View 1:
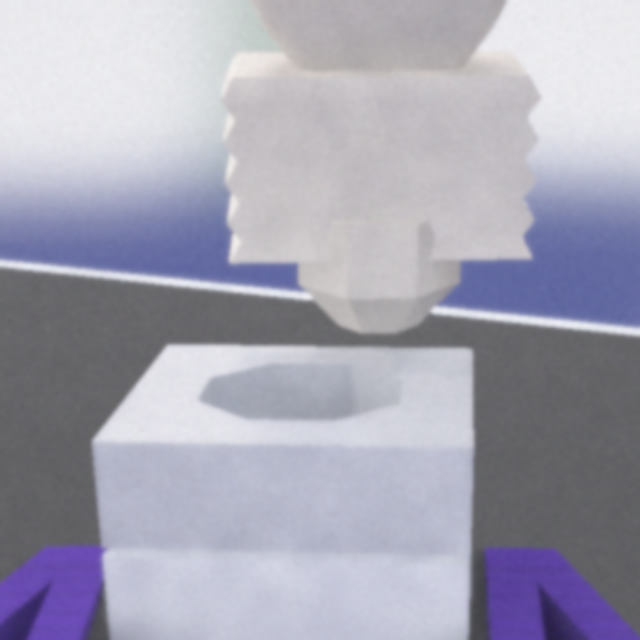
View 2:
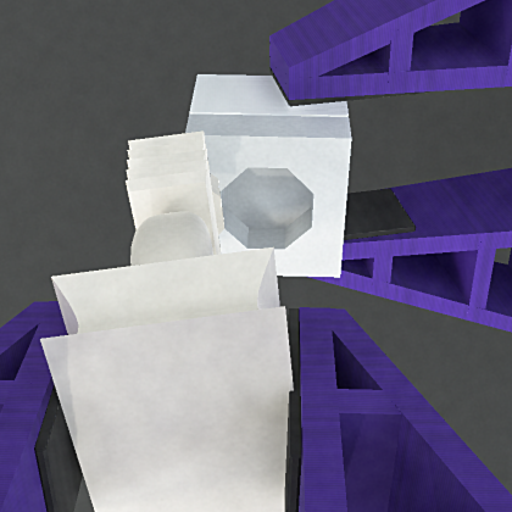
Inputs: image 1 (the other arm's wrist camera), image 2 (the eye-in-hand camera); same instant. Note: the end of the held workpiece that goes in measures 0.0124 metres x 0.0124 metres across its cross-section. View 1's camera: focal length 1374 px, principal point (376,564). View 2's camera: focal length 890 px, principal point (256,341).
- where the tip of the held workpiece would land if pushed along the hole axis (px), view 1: (377,343)
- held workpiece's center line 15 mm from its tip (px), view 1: (378,127)
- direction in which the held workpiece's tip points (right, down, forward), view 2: [-0.09, -0.61, 0.79]
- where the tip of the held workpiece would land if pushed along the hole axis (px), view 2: (179,180)
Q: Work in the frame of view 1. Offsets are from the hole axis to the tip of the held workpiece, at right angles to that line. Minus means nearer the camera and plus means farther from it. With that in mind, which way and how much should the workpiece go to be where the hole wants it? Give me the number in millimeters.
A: -12.9 mm
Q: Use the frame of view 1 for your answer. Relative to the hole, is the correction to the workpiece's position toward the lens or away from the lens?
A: Toward the lens
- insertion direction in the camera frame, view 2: [0.03, -0.62, 0.79]
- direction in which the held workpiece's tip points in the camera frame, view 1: [0.00, 0.87, 0.50]
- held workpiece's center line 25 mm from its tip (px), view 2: (180,279)
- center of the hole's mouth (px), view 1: (302,390)
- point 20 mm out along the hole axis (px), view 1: (294,97)
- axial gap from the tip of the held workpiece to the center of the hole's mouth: 2.0 mm
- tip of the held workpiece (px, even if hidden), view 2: (177,187)
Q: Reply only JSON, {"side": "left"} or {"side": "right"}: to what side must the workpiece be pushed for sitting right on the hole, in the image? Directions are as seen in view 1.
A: {"side": "left"}
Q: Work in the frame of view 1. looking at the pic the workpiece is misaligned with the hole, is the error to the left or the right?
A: to the right
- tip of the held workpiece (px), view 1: (377,319)
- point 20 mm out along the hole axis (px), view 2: (264,282)
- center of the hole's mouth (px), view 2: (266,209)
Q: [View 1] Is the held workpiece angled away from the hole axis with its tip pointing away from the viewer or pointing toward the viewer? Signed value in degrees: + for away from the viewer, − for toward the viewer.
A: 6
